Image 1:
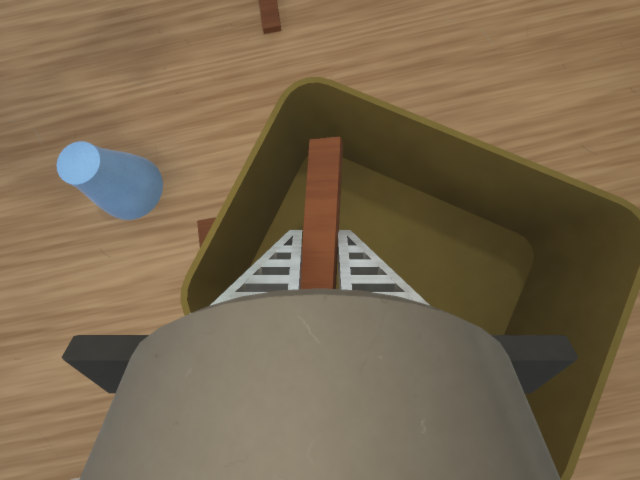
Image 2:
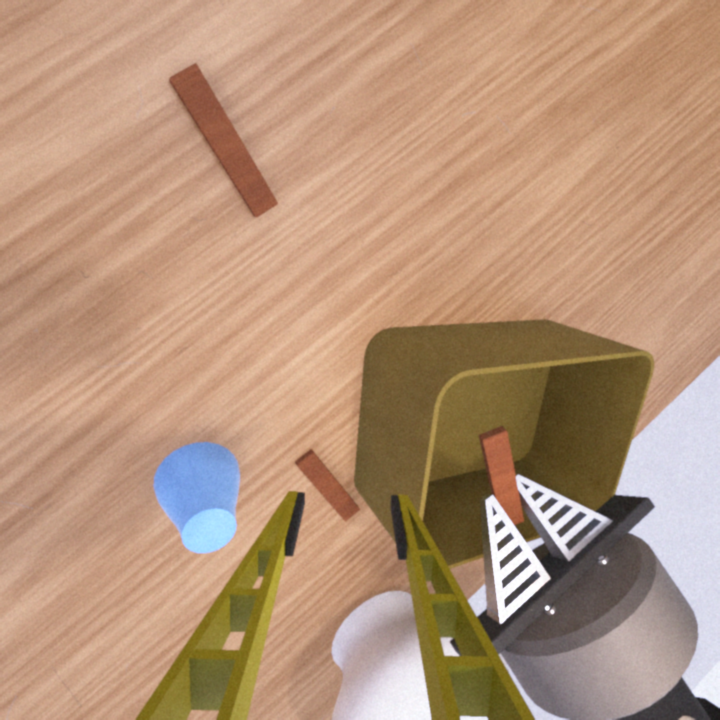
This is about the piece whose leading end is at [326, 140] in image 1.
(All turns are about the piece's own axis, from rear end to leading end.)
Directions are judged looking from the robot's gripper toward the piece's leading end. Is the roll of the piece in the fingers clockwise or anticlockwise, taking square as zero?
anticlockwise
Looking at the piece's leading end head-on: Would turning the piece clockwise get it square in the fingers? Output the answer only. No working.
no
